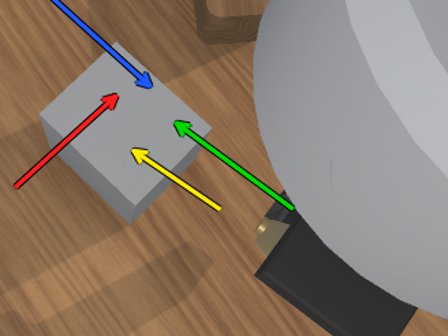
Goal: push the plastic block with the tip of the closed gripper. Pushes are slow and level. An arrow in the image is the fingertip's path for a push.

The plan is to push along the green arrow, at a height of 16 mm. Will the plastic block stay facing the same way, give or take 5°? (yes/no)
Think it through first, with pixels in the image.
The push goes from (291, 208) to (176, 123).
In the image, it goes mostly left.
The center of mass is at (123, 138).
The push's line passes above the center of mass.
Pushing left, above the center of mass, turns it counterclockwise.
Answer: no
